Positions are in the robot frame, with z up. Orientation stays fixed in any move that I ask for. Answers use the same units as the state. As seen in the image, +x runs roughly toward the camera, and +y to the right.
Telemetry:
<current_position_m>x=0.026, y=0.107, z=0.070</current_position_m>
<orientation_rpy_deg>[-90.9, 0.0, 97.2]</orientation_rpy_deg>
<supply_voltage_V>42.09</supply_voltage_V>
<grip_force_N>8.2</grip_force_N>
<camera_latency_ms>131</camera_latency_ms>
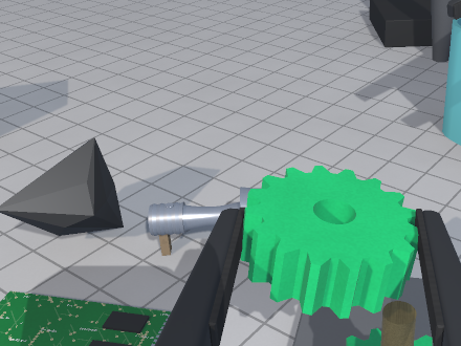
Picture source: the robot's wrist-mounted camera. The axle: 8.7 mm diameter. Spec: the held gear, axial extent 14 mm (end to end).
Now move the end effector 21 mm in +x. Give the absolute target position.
x=0.047, y=0.107, z=0.070

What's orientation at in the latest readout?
[-90.9, 0.0, 97.2]
